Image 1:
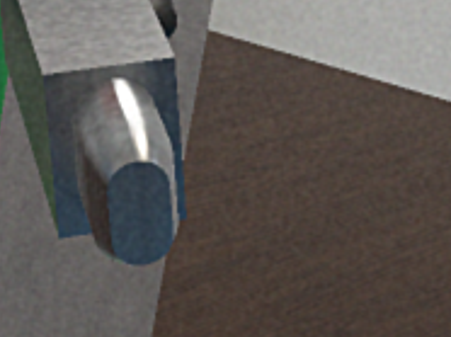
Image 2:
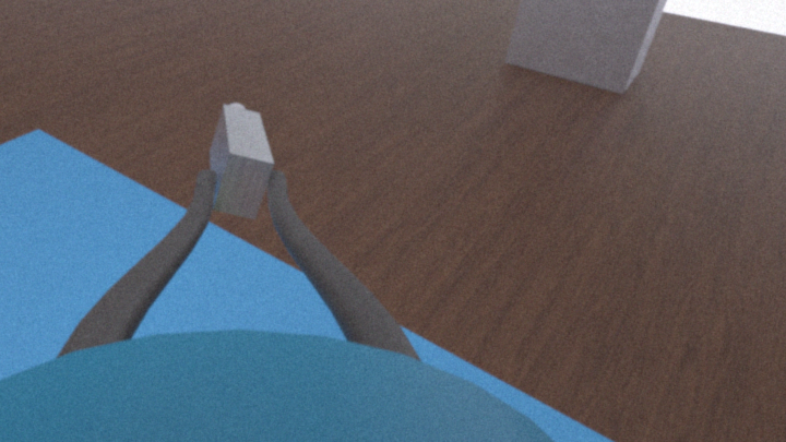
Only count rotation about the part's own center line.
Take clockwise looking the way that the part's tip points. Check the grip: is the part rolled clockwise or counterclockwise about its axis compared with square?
clockwise
